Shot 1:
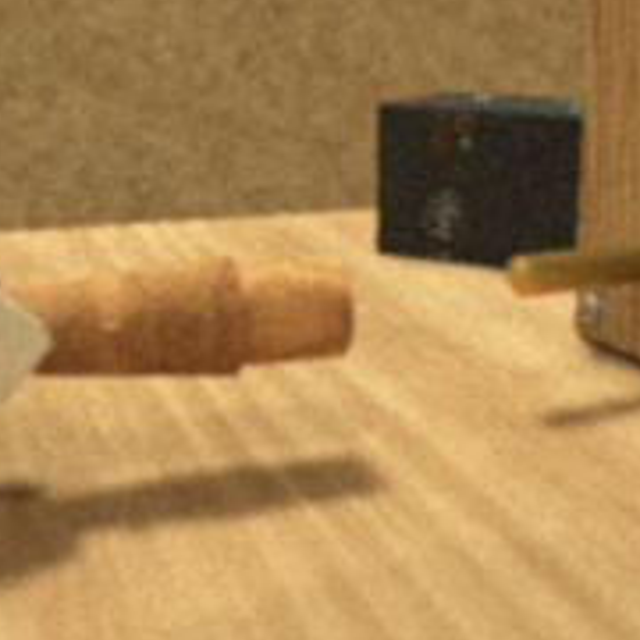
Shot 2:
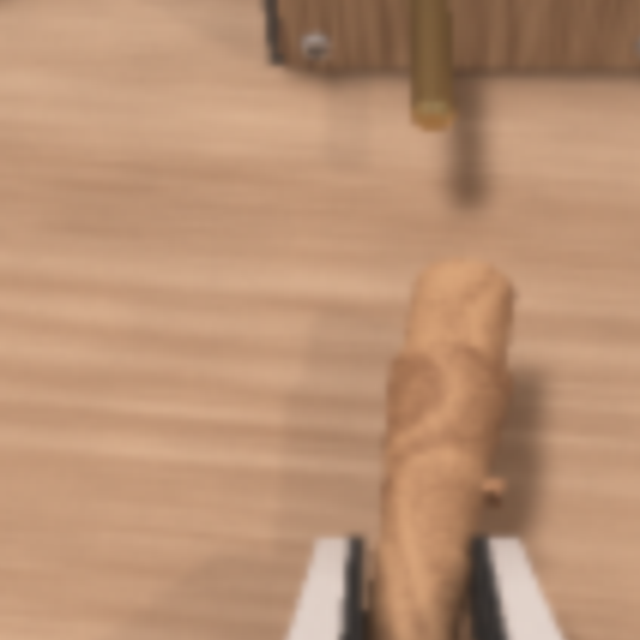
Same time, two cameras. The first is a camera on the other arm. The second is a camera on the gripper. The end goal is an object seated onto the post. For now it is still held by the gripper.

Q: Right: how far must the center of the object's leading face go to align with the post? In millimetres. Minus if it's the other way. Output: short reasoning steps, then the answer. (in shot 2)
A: Leading end at (464, 289), post at (432, 122)
Gap along the axis ≈ 29.7 mm
Pushed straight on, it lands at (458, 122)
Its miss has a component of 25.7 px right
Scale that way ≈ 7.15 px/mm
Offset = 25.7 / 7.15 = 3.6 mm
So: -3.6

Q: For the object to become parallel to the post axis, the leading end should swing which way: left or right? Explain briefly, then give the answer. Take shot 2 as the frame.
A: Leading end at (464, 289)
30 mm back along its center line: (433, 488)
If it were straight, that would be at (472, 491)
The difference has a component of 38.7 px left
At about 8.54 px/mm, that's 38.7 / 8.54 = 4.5 mm
Its rear end leans asin(4.5 / 30) = 9° that way, so its leading end points right
So: Left
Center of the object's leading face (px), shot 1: (340, 306)
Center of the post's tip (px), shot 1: (513, 278)
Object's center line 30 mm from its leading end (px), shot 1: (101, 325)
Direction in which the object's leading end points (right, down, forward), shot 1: [0.93, -0.04, 0.37]
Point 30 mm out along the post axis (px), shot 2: (437, 292)
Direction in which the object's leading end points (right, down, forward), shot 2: [0.15, -0.83, 0.53]
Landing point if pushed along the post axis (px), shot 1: (527, 282)
